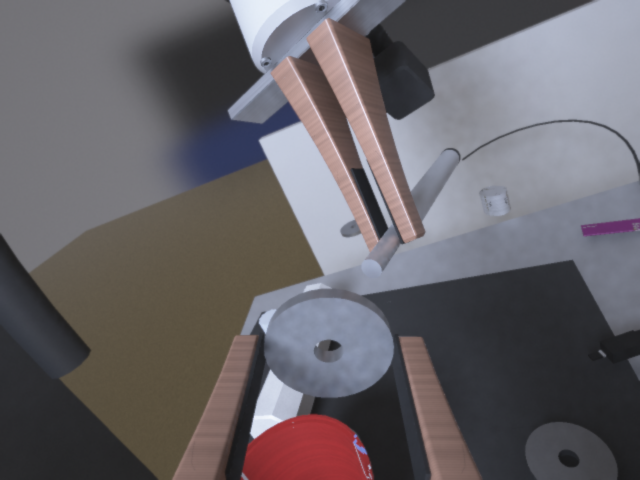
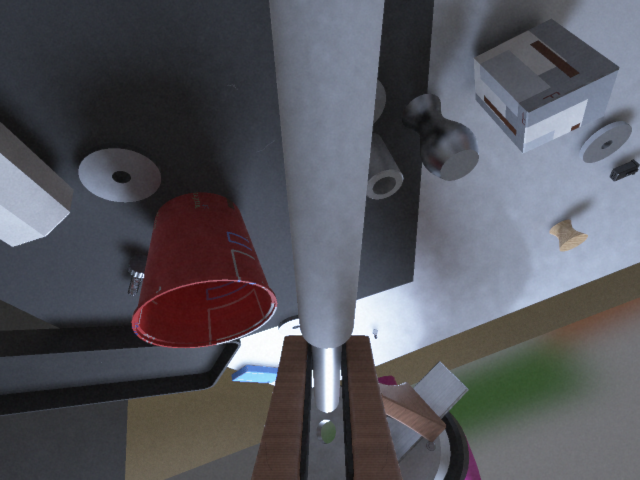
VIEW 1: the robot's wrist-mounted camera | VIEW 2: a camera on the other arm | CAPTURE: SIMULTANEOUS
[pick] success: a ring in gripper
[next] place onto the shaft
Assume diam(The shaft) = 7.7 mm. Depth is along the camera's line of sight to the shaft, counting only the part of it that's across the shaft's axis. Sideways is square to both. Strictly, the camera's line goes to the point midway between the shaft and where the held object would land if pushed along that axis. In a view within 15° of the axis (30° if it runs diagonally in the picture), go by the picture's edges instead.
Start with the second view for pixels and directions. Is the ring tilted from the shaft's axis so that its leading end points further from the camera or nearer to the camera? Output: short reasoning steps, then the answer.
Leading end at [326, 431]
10 mm back along its center line: [335, 433]
If it were straight, that would be at [326, 440]
The difference has a component of 6.1 px further from the camera
At about 2.72 px/mm, that's 6.1 / 2.72 = 2.2 mm
Its back end leans asin(2.2 / 10) = 13° that way, so its leading end points nearer to the camera
So: Nearer
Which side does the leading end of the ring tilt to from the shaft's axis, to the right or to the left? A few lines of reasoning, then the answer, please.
Leading end at [326, 431]
10 mm back along its center line: [335, 433]
If it were straight, that would be at [326, 440]
The difference has a component of 9.5 px to the right
At about 2.48 px/mm, that's 9.5 / 2.48 = 3.8 mm
Its back end leans asin(3.8 / 10) = 22° that way, so its leading end points to the left
So: Left
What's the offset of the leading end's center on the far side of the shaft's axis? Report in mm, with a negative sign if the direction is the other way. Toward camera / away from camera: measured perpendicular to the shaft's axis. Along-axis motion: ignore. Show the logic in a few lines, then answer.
The second view: leading end at [326, 431], shaft at [326, 399]
The first view: leading end at [328, 340], shaft at [371, 268]
Let g be the gap along the axis, d the offset away from the second view's camera, and s the offset to the right in the second view
s ≈ -0.3 mm
In the second view it looks 11.3 mm out along the axis: 0.37 g - 0.93 d = 11.3
In the first view it looks 23.2 mm out along the axis: 0.61 g + 0.37 d - 0.7 s = 23.2
Solving: g = 36.3 mm, d = 2.3 mm
So: 2.3
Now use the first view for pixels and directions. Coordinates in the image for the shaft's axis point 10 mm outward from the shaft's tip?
[360, 283]
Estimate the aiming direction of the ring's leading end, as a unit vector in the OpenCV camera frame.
[0.01, -0.42, 0.91]
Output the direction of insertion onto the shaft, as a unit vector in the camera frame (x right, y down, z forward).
[0.45, -0.41, 0.79]
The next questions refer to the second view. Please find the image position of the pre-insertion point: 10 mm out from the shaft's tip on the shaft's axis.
[326, 411]
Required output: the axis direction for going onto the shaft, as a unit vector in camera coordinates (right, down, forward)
[0.00, -0.72, -0.69]
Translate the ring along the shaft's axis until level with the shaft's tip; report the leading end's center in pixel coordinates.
[325, 392]
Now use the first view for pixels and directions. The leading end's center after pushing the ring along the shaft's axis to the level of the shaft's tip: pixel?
[373, 274]
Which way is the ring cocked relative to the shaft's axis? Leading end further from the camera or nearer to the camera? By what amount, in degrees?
14° further
